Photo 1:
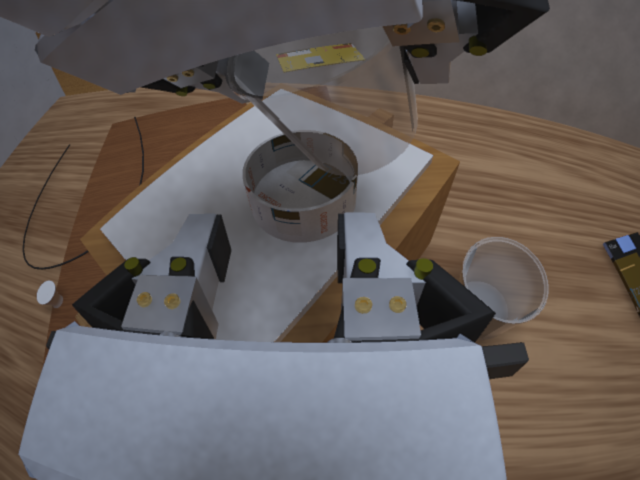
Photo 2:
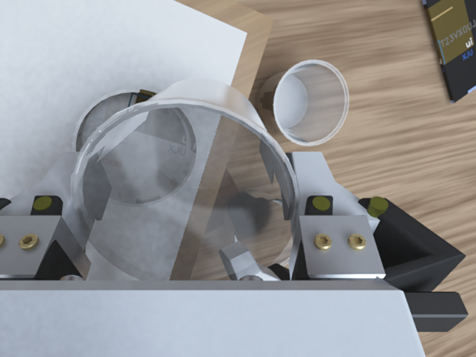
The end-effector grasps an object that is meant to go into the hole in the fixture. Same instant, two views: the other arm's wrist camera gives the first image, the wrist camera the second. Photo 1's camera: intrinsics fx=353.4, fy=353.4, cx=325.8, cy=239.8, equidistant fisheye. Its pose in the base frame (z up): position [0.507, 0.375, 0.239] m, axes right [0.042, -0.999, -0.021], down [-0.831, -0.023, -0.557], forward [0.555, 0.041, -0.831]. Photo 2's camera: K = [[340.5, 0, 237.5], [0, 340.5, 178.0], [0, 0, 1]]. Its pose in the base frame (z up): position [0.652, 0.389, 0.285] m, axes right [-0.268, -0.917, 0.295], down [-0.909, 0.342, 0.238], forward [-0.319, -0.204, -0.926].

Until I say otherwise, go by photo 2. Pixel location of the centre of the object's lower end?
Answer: [202, 138]
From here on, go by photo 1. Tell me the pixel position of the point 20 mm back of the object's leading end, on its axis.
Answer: [343, 93]
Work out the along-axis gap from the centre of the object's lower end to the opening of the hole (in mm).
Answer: 24.1
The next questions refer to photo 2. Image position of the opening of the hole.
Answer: [137, 150]
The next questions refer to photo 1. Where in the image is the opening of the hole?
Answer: [299, 165]
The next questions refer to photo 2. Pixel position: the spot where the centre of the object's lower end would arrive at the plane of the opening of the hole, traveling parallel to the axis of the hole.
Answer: [192, 132]
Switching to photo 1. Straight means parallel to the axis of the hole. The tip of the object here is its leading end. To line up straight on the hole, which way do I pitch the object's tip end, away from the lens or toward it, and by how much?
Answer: Toward the lens, 9°
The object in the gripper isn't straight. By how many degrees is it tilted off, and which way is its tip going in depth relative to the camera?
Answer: 9°, tip away from the camera
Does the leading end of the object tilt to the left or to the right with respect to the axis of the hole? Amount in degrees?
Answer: 21° right
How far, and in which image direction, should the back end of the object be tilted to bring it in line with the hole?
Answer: 21° to the right
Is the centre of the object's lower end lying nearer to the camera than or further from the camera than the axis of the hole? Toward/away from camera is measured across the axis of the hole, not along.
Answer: nearer
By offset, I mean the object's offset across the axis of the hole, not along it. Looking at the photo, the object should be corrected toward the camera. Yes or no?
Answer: No
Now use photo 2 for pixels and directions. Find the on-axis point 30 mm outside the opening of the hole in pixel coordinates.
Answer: [139, 162]
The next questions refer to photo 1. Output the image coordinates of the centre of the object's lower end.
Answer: [359, 126]
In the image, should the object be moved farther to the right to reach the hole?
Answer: No
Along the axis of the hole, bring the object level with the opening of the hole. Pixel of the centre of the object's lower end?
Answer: [357, 167]
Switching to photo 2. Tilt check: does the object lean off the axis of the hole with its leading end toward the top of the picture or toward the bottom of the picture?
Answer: up
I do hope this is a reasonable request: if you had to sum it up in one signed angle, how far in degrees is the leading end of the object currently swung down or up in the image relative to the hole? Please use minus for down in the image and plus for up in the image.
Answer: +15°
